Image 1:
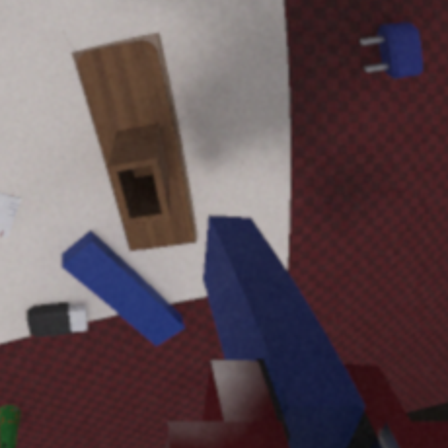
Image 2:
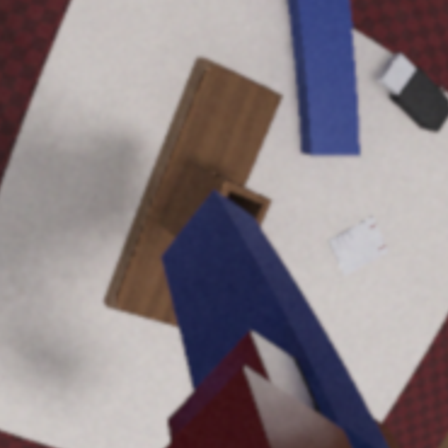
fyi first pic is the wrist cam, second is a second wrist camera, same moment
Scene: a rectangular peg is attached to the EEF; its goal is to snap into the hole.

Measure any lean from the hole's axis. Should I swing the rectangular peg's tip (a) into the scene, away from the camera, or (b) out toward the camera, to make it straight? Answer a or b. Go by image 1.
b
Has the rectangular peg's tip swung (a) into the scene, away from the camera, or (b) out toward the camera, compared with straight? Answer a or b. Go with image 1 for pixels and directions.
a
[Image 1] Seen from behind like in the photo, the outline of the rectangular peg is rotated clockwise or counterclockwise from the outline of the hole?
clockwise
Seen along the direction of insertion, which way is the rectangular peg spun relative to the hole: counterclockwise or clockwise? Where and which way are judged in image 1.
It's spun clockwise.
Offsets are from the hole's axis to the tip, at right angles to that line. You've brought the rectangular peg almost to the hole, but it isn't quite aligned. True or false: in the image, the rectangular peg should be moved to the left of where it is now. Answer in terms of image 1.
True
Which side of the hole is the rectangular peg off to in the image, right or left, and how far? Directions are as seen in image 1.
Right, 37.2 mm
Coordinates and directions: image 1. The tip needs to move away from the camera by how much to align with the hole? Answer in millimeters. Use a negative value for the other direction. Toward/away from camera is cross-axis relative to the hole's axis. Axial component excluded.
4.8
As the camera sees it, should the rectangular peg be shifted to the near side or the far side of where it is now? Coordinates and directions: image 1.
the far side
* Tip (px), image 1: (226, 249)
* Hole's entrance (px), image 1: (140, 193)
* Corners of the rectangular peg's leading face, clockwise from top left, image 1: (208, 214), (251, 217), (242, 281), (202, 279)
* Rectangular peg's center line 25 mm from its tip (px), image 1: (238, 276)
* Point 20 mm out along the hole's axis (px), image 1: (138, 211)
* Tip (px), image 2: (207, 237)
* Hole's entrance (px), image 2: (234, 226)
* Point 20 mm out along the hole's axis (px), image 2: (252, 239)
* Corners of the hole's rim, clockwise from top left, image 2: (230, 190), (262, 204), (237, 261), (205, 249)
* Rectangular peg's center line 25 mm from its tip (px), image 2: (222, 271)
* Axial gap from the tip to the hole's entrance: 61.8 mm
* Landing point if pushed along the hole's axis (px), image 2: (157, 199)
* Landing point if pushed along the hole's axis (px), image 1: (213, 182)
